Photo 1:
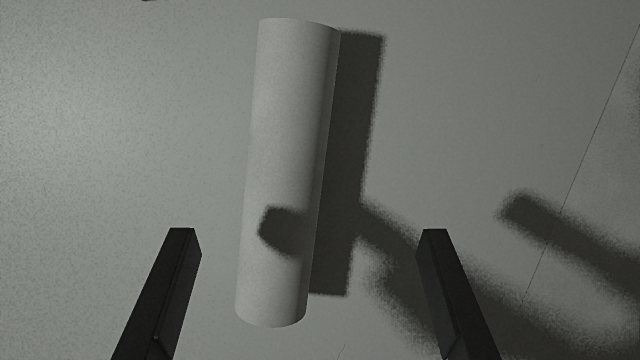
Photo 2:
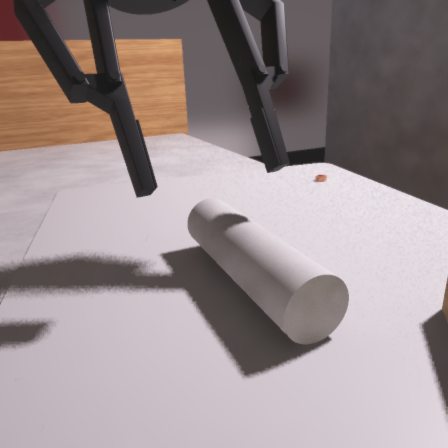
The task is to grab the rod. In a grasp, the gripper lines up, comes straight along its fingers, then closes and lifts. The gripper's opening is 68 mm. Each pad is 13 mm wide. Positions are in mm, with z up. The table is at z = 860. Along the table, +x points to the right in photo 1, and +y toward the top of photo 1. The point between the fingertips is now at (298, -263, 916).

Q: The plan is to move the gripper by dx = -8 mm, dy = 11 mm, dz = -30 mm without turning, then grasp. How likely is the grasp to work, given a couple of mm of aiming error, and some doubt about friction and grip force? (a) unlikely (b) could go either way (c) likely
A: b

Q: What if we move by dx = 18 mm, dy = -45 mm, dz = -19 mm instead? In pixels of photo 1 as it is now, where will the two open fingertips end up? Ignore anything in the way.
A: (269, 334) and (445, 334)

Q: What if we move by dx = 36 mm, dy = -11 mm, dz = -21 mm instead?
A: (315, 248) and (496, 248)
